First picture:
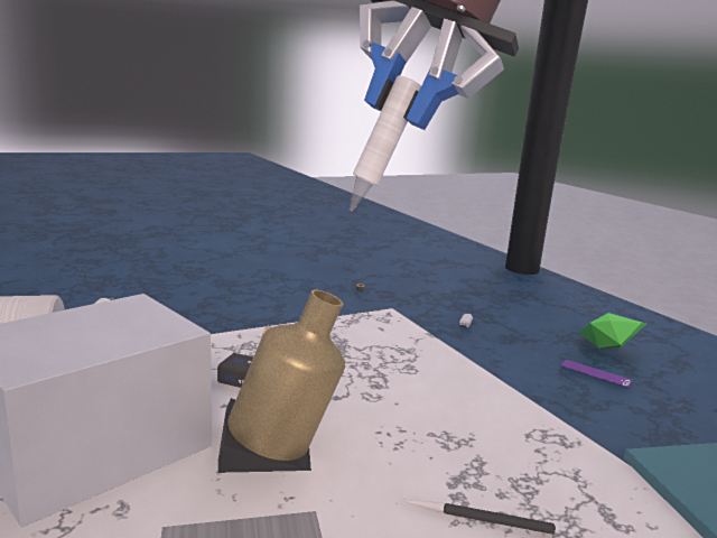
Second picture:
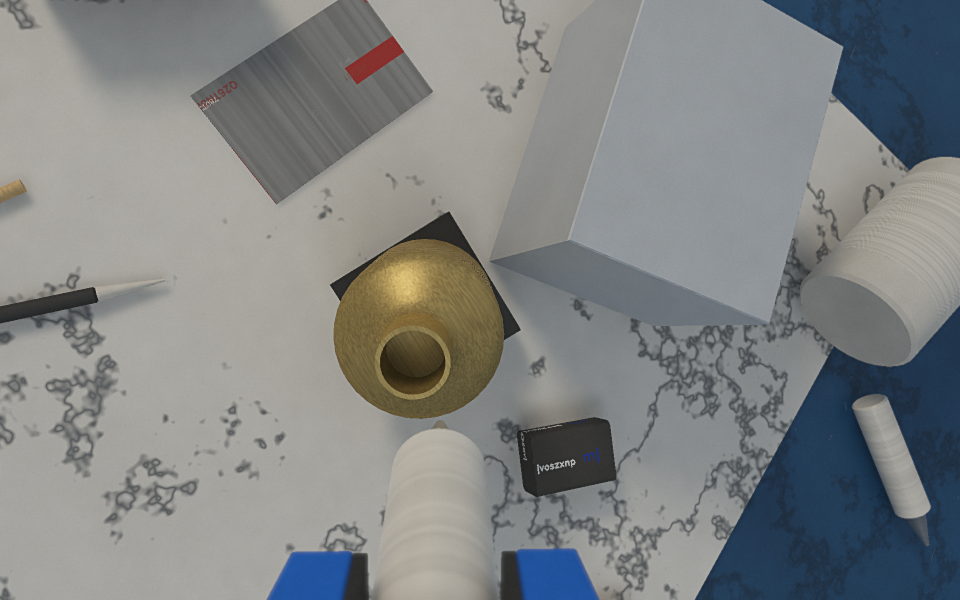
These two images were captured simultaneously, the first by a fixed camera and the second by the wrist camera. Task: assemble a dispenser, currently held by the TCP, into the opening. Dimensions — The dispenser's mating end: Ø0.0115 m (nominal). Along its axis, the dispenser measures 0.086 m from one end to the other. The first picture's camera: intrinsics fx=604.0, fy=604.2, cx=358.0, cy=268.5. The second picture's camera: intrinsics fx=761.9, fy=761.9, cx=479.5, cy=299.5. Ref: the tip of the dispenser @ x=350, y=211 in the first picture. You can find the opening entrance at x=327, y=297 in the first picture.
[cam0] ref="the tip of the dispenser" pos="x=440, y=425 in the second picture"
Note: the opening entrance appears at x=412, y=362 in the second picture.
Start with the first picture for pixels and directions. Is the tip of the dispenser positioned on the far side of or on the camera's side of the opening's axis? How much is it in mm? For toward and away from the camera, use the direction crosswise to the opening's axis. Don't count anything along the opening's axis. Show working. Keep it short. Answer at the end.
The first picture: tip at x=350, y=211, opening at x=327, y=297
The second picture: tip at x=440, y=425, opening at x=412, y=362
Let g be the gap along the axis, d the offset away from the first picture's camera, and s the offset to the right in the first picture
s ≈ -8.2 mm
In the first picture it looks 55.5 mm out along the axis: 0.96 g + 0.3 d = 55.5
In the second picture it looks 11.7 mm out along the axis: 0.23 g + 0.81 d + 0.54 s = 11.7
Solving: g = 56.6 mm, d = 3.8 mm
Answer: far side, 3.8 mm

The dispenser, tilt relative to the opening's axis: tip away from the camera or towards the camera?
towards

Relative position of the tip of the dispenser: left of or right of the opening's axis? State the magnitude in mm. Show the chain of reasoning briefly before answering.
Tip at x=350, y=211, opening at x=327, y=297
Gap along the axis ≈ 57.0 mm
Pushed straight in, it lands at x=316, y=291
Its miss has a component of 12.8 px left
Scale that way ≈ 1.55 px/mm
Offset = 12.8 / 1.55 = 8.3 mm
Answer: left, 8.3 mm

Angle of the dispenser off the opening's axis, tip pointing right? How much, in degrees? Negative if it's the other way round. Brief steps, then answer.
Tip at x=350, y=211
50 mm back along its center line: x=385, y=137
If it were straight, that would be at x=382, y=135
The difference has a component of 2.3 px right
At about 1.64 px/mm, that's 2.3 / 1.64 = 1.4 mm
Its tail end leans asin(1.4 / 50) = 2° that way, so its tip points left
Answer: -2
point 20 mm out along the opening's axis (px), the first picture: x=339, y=270
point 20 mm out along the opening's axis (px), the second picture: x=408, y=379
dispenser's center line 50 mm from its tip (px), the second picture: x=436, y=557
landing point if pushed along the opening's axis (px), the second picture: x=443, y=365
